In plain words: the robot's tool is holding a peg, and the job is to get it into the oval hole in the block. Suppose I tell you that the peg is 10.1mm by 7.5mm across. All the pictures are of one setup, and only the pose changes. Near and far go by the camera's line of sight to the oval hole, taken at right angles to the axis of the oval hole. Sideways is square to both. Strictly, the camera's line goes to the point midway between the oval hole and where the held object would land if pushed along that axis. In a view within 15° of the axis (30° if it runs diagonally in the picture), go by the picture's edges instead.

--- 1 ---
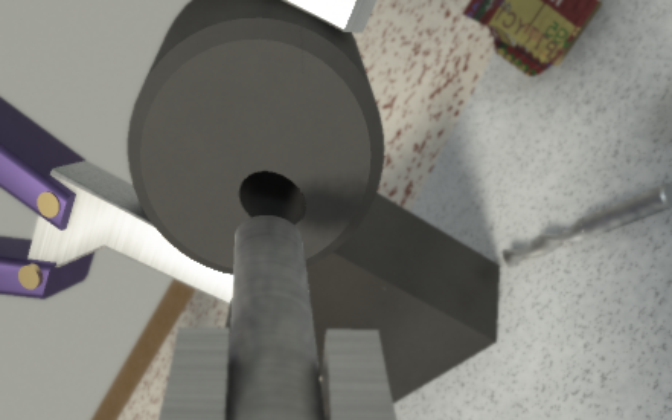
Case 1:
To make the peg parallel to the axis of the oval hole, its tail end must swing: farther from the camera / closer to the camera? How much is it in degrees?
2° farther

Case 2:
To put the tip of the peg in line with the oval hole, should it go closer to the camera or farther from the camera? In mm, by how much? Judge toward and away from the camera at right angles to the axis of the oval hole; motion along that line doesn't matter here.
0.1 mm closer

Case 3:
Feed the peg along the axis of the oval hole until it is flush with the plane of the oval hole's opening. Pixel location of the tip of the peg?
(269, 201)

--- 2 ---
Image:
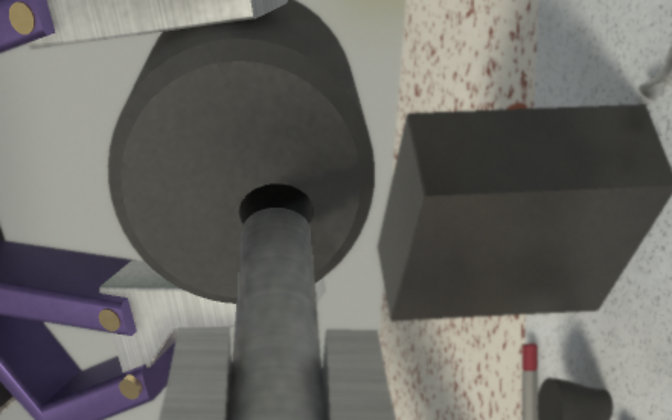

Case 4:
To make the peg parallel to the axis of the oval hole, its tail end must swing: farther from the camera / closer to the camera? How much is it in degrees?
0°

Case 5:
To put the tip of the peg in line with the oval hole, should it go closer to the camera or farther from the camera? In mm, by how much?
0.0 mm

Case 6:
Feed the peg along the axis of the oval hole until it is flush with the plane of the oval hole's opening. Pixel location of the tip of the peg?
(276, 212)

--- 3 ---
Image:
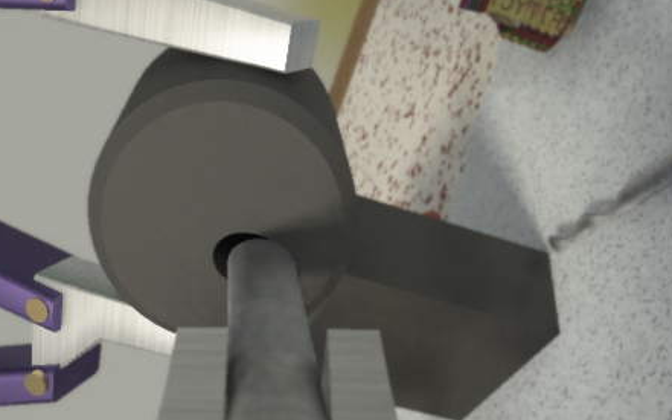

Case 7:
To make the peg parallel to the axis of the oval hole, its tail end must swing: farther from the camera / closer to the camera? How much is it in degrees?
6° farther

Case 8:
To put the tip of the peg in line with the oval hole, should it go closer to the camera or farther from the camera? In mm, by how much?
0.7 mm farther

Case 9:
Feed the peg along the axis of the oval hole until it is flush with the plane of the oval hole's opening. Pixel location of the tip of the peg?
(261, 257)

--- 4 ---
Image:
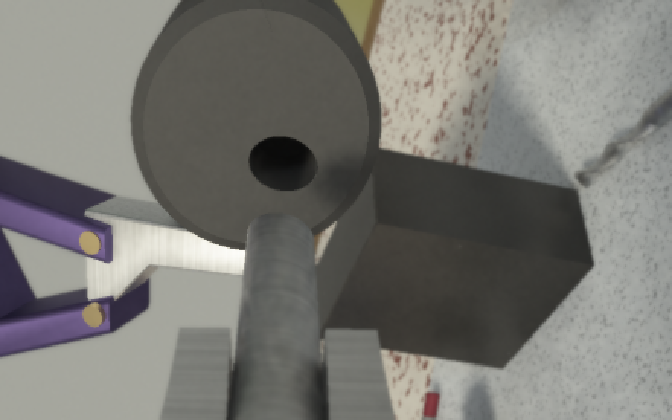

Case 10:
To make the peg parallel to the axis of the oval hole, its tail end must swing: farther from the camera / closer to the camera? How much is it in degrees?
1° closer

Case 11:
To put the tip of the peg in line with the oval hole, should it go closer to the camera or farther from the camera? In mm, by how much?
4.6 mm closer

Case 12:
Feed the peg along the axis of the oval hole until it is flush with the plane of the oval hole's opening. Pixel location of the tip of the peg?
(278, 193)

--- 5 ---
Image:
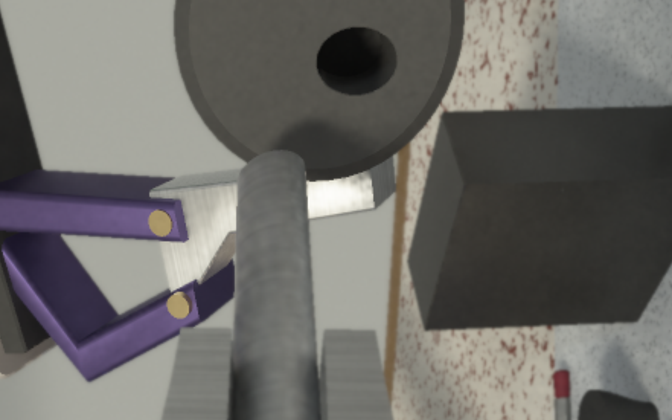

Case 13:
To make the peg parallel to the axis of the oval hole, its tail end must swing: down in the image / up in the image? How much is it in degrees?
20° up

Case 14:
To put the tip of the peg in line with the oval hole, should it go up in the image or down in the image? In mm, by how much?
13.6 mm up

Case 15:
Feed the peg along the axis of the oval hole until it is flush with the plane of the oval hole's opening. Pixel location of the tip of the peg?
(271, 161)

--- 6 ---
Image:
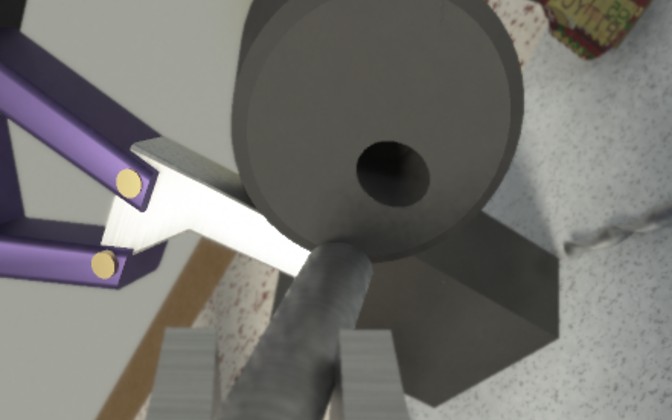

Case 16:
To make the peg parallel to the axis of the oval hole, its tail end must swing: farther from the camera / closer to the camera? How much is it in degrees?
11° farther

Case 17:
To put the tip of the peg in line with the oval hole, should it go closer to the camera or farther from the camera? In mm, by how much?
10.3 mm closer

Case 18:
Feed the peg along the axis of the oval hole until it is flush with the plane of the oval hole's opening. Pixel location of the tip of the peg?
(337, 258)

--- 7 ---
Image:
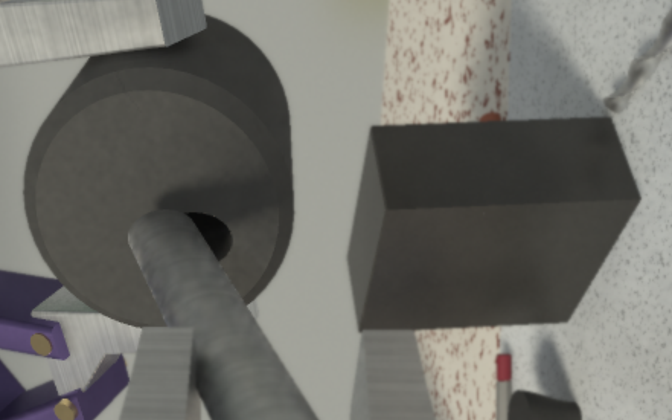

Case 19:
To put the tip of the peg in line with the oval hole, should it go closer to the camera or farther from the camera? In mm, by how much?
1.9 mm farther

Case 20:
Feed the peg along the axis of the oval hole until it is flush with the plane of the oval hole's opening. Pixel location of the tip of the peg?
(165, 221)

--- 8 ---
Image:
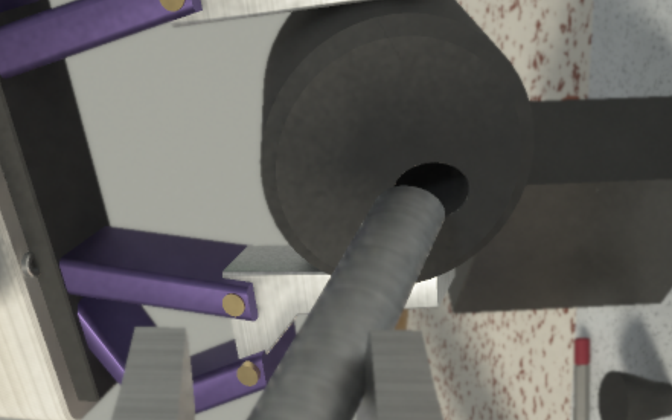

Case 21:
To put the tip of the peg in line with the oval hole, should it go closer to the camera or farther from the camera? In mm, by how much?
3.1 mm farther

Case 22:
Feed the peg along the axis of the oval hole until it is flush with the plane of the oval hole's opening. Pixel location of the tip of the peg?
(400, 183)
